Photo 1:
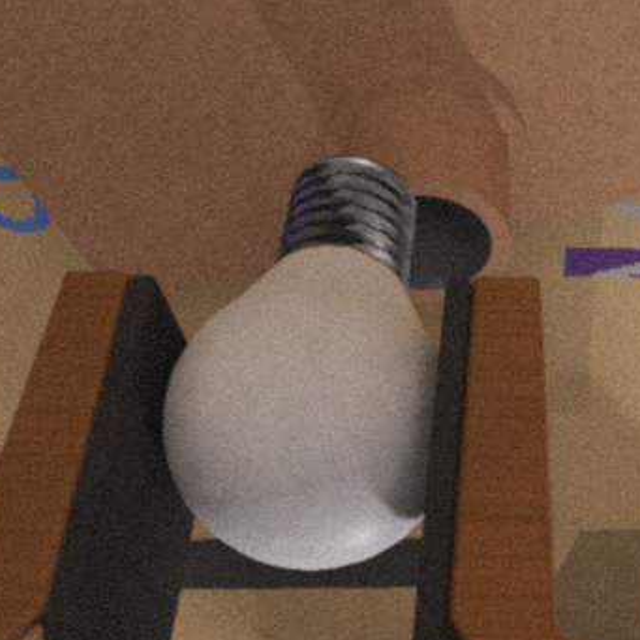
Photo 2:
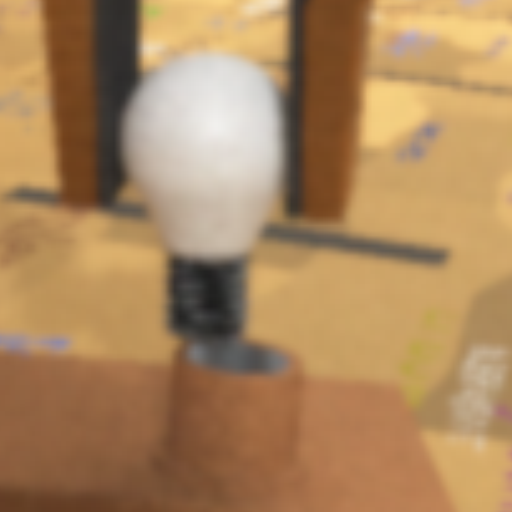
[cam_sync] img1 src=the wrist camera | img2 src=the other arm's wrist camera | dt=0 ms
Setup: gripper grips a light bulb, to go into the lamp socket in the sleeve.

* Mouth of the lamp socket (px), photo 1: (424, 244)
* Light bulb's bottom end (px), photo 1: (355, 199)
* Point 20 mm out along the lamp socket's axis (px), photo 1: (418, 406)
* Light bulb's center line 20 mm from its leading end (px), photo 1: (325, 364)
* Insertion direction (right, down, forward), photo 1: [-0.05, -0.80, 0.59]
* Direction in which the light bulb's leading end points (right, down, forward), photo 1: [0.02, -0.80, 0.59]
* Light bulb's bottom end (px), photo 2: (206, 331)
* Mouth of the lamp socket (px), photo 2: (239, 357)
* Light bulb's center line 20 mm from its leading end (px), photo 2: (208, 187)
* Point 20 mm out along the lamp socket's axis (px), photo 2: (252, 208)
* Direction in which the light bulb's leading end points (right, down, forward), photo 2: [0.00, 0.99, 0.15]
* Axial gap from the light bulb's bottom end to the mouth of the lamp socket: 0.5 mm
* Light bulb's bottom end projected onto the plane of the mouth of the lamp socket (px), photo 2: (205, 335)
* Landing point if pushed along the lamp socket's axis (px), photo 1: (355, 195)

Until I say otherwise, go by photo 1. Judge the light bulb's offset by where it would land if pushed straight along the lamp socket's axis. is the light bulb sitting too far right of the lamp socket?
no

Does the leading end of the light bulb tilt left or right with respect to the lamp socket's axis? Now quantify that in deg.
Right, 4°

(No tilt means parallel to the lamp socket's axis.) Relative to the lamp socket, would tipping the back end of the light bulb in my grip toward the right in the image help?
Yes

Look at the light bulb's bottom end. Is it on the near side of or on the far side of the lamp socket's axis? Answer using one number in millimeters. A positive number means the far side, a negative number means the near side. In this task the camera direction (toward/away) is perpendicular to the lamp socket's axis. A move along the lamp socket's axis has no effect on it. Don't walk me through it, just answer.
-6.0

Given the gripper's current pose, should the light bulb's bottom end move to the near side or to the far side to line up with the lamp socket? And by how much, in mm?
Far side, 6.0 mm
